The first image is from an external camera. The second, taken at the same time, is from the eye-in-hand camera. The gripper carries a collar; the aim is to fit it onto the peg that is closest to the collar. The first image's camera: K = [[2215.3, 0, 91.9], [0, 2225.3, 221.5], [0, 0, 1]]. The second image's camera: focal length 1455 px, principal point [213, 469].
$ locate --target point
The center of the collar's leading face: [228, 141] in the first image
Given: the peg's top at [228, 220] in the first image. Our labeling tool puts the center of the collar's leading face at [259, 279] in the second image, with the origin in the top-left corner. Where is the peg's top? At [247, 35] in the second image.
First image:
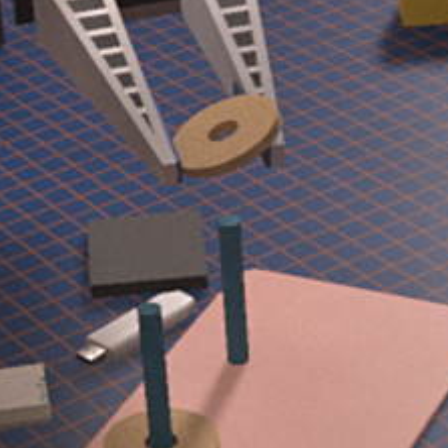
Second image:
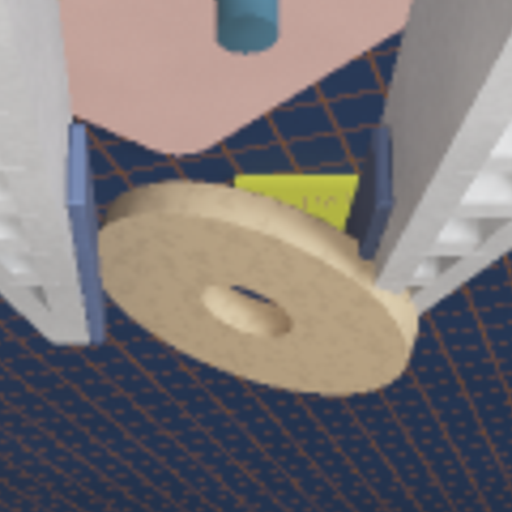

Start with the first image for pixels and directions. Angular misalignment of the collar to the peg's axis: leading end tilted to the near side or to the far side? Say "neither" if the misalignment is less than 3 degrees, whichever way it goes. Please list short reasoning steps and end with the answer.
Leading end at [228, 141]
10 mm back along its center line: [215, 115]
If it were straight, that would be at [226, 111]
The difference has a component of 1.0 px to the near side
At about 1.5 px/mm, that's 1.0 / 1.5 = 0.7 mm
Its tail end leans asin(0.7 / 10) = 4° that way, so its leading end points to the far side
Final answer: Far side

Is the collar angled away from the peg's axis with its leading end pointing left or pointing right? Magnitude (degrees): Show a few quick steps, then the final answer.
Leading end at [228, 141]
10 mm back along its center line: [215, 115]
If it were straight, that would be at [226, 111]
The difference has a component of 11.4 px left
At about 3.33 px/mm, that's 11.4 / 3.33 = 3.4 mm
Its tail end leans asin(3.4 / 10) = 20° that way, so its leading end points right
Final answer: 20 degrees right

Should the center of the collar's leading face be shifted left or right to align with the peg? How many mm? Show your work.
Leading end at [228, 141], peg at [228, 220]
Gap along the axis ≈ 28.8 mm
Pushed straight on, it lands at [233, 223]
Its miss has a component of 4.7 px right
Scale that way ≈ 3.23 px/mm
Offset = 4.7 / 3.23 = 1.5 mm
Final answer: 1.5 mm left

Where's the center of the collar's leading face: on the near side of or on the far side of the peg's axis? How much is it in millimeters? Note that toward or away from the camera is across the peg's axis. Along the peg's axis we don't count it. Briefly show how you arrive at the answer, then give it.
The first image: leading end at [228, 141], peg at [228, 220]
The second image: leading end at [259, 279], peg at [247, 35]
Let g be the gap along the axis, d the offset away from the first image's camera, and s the offset to the right in the first image
s ≈ 1.5 mm
In the first image it looks 23.9 mm out along the axis: 0.87 g + 0.49 d = 23.9
In the second image it looks 25.0 mm out along the axis: 0.82 g - 0.55 d + 0.16 s = 25.0
Solving: g = 28.7 mm, d = -2.2 mm
Final answer: 2.2 mm to the near side
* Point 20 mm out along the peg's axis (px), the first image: [224, 163]
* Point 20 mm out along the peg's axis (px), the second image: [250, 194]
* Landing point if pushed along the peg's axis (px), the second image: [254, 48]
